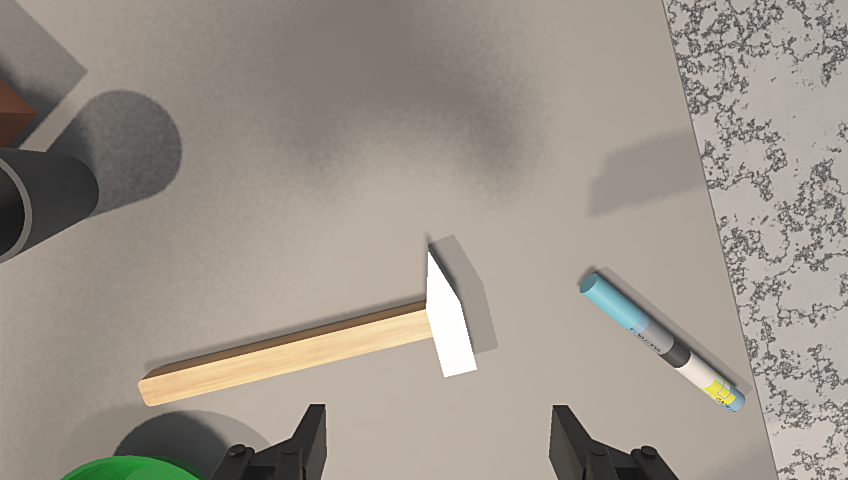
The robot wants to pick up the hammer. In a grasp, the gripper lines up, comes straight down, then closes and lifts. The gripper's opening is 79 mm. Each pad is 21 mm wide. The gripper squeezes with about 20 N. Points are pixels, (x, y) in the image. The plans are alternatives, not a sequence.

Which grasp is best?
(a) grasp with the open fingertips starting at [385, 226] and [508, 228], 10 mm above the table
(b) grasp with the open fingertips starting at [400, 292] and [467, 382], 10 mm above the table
(b)

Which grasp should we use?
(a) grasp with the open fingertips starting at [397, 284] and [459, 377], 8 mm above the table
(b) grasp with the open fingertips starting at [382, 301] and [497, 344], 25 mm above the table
(a)

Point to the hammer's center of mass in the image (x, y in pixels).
[425, 324]

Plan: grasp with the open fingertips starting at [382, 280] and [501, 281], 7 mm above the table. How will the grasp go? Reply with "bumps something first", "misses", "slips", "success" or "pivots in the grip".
success

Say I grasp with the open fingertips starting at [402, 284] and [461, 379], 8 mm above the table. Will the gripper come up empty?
No.

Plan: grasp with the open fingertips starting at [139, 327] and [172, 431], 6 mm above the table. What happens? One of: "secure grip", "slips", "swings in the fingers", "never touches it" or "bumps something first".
bumps something first

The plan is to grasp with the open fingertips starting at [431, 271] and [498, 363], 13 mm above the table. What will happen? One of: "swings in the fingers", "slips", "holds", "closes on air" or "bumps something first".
bumps something first

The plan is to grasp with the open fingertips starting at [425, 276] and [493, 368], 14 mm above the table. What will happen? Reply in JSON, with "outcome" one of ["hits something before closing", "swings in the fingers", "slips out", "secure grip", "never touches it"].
{"outcome": "hits something before closing"}

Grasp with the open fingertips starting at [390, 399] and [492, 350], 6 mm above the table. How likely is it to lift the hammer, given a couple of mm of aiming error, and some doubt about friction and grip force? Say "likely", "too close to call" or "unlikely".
too close to call
